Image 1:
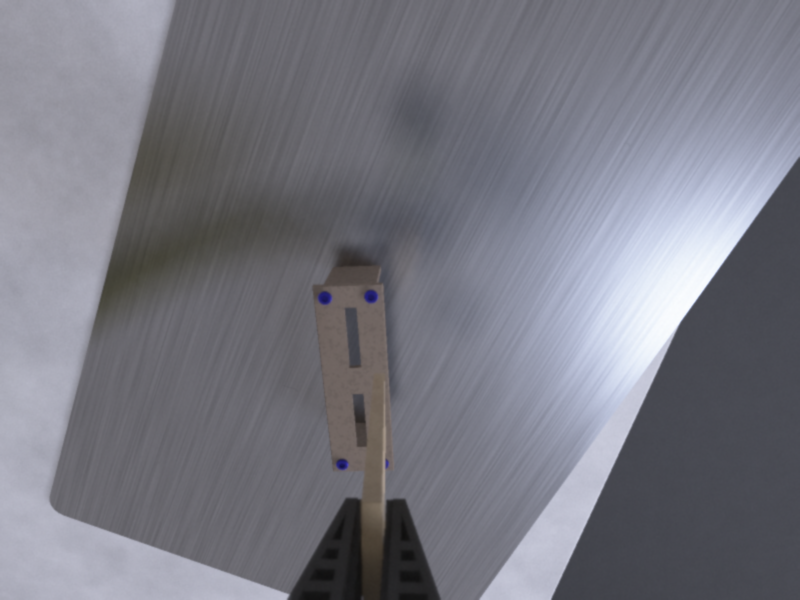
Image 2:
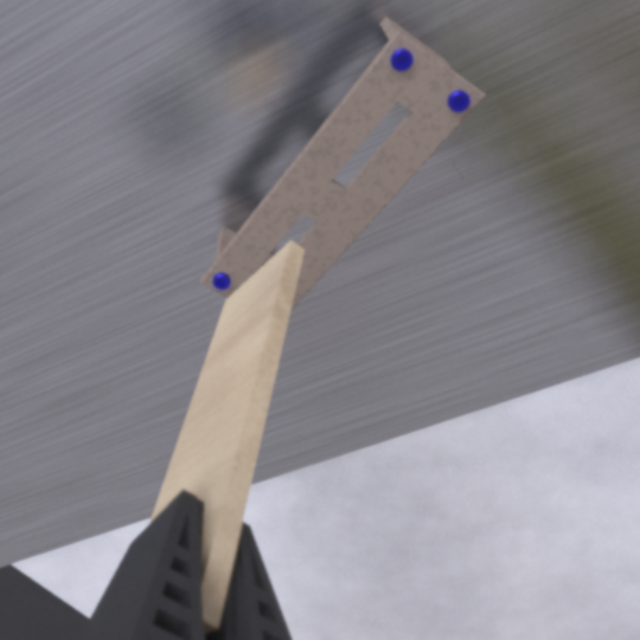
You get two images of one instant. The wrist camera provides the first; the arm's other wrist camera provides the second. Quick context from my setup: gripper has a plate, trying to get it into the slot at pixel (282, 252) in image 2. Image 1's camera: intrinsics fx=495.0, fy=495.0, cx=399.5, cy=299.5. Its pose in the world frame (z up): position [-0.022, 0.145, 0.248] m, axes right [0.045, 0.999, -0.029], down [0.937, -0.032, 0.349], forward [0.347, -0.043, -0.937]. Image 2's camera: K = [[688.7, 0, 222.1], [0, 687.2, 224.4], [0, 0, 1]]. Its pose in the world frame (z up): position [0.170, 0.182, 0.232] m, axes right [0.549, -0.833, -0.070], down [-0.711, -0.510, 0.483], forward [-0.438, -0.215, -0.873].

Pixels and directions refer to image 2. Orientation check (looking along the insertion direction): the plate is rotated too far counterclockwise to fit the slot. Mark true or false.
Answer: False
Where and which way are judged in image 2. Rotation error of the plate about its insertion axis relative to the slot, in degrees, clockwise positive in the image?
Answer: +2
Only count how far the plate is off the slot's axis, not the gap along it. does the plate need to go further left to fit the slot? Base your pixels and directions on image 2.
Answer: no
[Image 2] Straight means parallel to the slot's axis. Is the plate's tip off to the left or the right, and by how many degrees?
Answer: The right, 10°
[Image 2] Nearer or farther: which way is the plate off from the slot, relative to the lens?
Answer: Nearer
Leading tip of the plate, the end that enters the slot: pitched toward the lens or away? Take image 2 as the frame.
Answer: Toward the lens
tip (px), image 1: (379, 409)
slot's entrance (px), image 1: (352, 338)
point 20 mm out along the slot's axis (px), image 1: (347, 357)
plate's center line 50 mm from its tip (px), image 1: (376, 470)
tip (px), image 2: (263, 275)
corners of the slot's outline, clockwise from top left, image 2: (303, 214), (318, 223), (262, 288), (247, 279)
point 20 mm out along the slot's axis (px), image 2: (282, 286)
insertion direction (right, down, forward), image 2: [0.07, -0.48, 0.87]
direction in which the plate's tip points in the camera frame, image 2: [0.23, -0.59, 0.78]
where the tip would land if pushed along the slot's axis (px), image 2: (266, 203)
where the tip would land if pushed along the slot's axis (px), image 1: (385, 360)
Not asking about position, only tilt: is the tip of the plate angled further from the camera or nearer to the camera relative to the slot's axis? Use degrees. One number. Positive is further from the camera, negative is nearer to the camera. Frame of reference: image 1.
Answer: 12
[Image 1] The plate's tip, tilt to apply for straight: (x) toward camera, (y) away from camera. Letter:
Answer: x
